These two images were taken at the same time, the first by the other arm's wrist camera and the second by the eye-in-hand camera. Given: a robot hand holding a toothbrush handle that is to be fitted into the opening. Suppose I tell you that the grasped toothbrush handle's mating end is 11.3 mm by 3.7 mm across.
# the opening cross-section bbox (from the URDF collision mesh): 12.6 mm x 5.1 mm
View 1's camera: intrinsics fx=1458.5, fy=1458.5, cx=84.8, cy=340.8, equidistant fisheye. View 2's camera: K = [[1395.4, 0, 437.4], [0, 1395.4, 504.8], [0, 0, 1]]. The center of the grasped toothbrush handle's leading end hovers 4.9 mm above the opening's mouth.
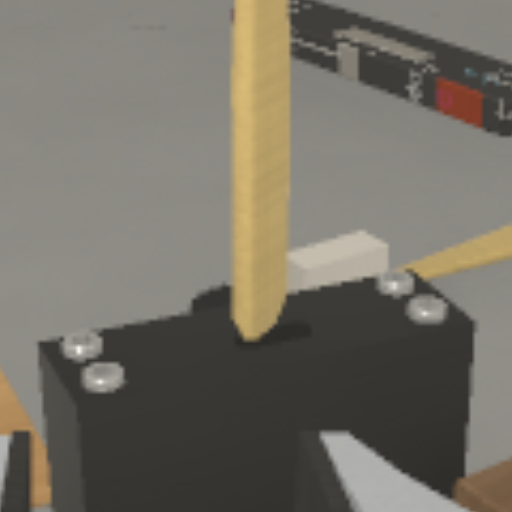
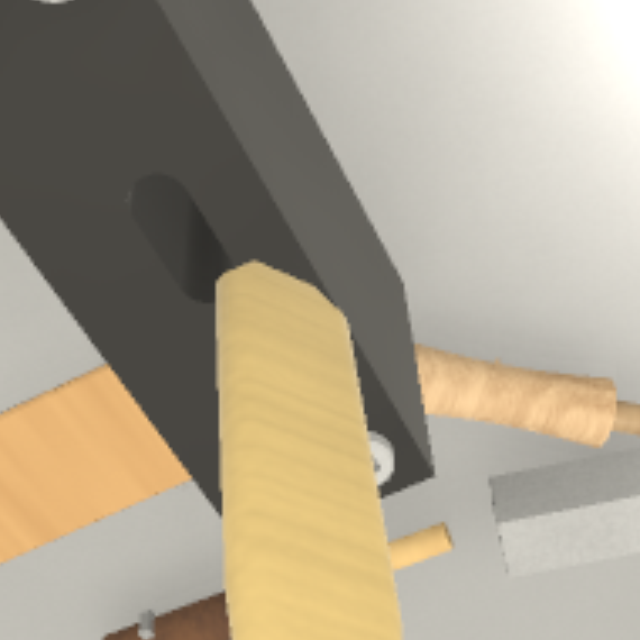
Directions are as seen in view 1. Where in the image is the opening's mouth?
(273, 335)

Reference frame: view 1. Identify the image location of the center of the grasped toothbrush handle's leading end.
(259, 329)

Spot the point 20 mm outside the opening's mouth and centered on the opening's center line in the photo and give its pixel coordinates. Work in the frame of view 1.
(271, 208)

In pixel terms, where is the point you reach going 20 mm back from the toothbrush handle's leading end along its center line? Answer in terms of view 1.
(260, 198)

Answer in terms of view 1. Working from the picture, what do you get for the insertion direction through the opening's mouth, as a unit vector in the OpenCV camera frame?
[0.06, 0.89, 0.46]

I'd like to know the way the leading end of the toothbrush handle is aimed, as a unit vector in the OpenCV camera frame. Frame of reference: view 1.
[0.05, 0.87, 0.50]

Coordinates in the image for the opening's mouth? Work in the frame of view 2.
(183, 240)

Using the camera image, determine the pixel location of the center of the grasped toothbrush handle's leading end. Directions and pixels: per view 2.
(279, 285)

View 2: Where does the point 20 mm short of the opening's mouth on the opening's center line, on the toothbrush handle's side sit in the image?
(172, 375)

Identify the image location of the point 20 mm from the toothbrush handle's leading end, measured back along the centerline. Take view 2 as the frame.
(295, 423)

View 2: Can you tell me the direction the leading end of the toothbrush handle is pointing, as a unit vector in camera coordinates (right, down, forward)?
[-0.14, -0.61, 0.78]

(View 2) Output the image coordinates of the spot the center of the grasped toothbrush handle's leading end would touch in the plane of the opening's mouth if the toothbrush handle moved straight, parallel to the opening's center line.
(279, 255)

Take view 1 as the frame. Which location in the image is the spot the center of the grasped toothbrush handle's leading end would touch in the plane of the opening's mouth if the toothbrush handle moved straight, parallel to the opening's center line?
(259, 360)

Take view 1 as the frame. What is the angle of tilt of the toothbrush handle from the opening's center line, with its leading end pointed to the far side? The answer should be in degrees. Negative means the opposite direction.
2

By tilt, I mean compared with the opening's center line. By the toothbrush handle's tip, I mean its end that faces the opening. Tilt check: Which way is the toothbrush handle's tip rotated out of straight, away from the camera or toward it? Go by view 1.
The tip is rotated 2° away from the camera.

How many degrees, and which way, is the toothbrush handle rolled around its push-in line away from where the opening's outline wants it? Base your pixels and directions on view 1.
35° counterclockwise.

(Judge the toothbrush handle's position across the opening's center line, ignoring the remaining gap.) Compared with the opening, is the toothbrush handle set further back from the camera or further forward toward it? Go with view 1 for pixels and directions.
Further forward

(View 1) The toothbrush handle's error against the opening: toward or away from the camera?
Toward

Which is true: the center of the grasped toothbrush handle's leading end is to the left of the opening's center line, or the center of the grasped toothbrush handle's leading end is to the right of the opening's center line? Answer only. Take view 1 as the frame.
Left

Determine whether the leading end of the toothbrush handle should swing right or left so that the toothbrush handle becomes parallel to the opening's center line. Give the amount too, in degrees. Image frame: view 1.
1 deg right

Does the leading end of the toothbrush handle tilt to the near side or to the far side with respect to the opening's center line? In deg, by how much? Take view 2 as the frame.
2 deg to the far side

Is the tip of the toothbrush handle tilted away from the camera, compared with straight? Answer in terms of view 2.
Yes
